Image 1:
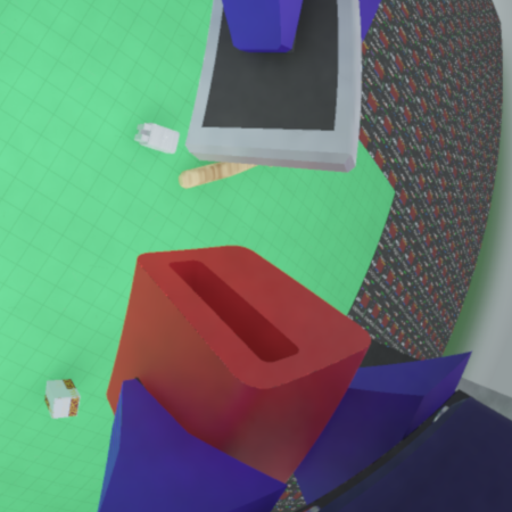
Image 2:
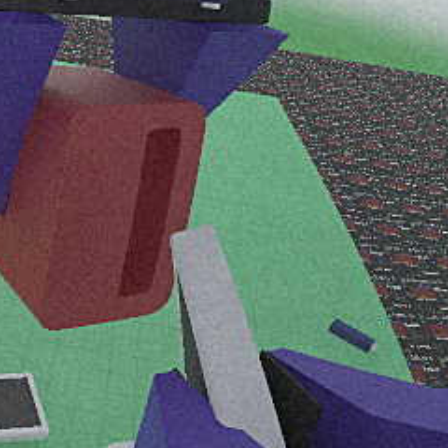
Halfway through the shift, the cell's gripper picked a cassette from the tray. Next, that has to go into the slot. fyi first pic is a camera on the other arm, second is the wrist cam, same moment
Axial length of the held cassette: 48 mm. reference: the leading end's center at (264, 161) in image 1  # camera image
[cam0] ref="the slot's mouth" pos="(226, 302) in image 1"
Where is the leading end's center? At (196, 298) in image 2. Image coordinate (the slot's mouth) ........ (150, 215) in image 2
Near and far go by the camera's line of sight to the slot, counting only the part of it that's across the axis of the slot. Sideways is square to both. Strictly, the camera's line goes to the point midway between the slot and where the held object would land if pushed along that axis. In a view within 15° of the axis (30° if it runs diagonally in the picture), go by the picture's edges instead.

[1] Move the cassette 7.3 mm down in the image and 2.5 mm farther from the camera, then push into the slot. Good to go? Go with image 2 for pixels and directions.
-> No. That move goes the wrong way. Tilt the cassette's tail end 25.0 degrees up in the image and 7.7 degrees farther from the camera, pivoting on its leading end. Roll it 23.9 degrees clockwise, as seen from its tail end. Move the cassette 7.3 mm up in the image and 2.5 mm farther from the camera. Then guide it straight in.
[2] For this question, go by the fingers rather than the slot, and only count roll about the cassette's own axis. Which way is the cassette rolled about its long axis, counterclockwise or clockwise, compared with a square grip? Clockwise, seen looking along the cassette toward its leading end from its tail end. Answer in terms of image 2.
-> counterclockwise
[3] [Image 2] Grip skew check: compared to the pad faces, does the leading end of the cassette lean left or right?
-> right
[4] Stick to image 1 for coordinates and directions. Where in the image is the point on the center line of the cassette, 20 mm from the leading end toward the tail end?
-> (278, 65)
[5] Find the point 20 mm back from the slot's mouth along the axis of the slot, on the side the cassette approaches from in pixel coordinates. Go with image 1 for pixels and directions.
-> (251, 198)
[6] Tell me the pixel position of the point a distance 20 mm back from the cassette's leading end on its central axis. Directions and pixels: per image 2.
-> (220, 390)
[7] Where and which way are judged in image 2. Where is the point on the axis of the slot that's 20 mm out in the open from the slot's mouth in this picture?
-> (211, 255)
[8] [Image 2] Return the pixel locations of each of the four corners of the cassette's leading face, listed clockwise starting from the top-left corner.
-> (175, 232), (204, 224), (212, 351), (187, 358)
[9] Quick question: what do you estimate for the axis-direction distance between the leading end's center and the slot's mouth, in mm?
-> 25.3 mm
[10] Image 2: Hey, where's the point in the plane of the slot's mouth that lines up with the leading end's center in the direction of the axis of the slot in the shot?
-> (121, 240)
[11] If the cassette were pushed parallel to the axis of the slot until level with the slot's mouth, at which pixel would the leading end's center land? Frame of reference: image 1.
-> (237, 286)
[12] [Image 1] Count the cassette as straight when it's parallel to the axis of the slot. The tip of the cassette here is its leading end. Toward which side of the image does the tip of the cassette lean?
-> Left
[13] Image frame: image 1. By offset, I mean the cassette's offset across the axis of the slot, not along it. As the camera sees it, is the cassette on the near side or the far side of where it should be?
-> the far side
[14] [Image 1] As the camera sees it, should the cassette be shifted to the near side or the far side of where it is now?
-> the near side
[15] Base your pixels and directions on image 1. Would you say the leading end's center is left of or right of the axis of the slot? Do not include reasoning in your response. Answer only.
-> right
